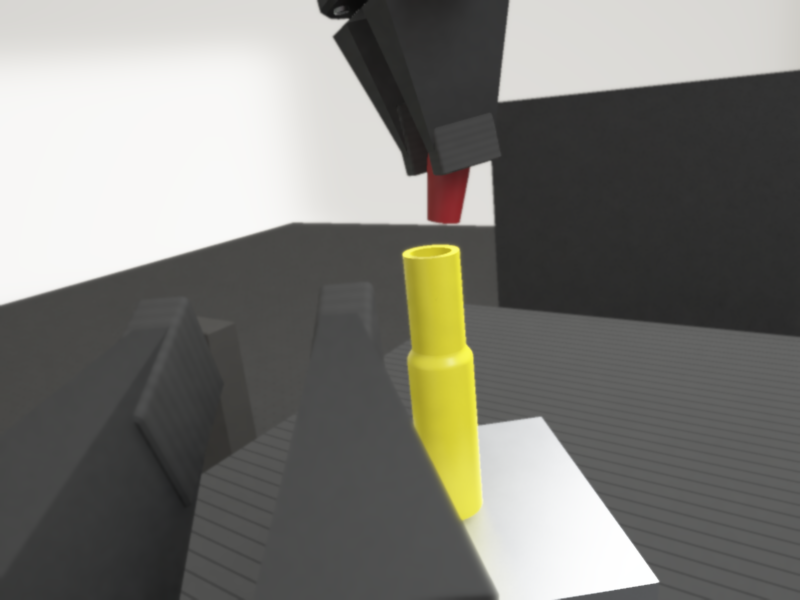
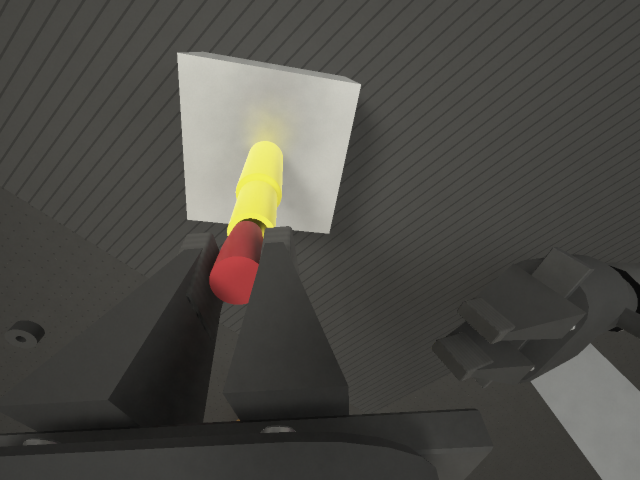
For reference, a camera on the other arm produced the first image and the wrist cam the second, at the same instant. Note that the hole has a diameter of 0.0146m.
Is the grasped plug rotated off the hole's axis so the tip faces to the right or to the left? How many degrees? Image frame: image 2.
Left, 1°
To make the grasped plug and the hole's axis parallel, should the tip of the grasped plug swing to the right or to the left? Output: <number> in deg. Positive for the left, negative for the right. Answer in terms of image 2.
-1
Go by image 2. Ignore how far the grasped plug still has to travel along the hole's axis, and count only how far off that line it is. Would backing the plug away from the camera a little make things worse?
No
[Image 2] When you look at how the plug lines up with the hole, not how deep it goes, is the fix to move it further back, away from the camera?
Yes
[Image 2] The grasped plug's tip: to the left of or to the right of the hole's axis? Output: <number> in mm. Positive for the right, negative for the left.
-1.5
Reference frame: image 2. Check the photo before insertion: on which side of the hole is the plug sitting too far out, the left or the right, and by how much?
The left, 1.5 mm
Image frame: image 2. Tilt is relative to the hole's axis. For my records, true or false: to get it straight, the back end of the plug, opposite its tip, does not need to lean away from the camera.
False
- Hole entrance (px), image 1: (430, 251)
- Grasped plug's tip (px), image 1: (443, 220)
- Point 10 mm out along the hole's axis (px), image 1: (428, 222)
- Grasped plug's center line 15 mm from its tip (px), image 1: (447, 176)
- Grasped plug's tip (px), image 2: (246, 235)
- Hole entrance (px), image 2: (251, 233)
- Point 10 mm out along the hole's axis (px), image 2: (248, 247)
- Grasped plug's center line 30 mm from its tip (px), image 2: (239, 274)
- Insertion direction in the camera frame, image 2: [-0.07, -0.52, 0.85]
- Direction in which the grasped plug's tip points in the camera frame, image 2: [-0.13, -0.37, 0.92]
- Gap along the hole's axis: 10.0 mm
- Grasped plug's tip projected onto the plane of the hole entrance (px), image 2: (249, 222)
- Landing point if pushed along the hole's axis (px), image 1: (445, 249)
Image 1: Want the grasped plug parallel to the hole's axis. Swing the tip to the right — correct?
Yes
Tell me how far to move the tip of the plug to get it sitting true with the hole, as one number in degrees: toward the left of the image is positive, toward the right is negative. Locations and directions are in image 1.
-10°
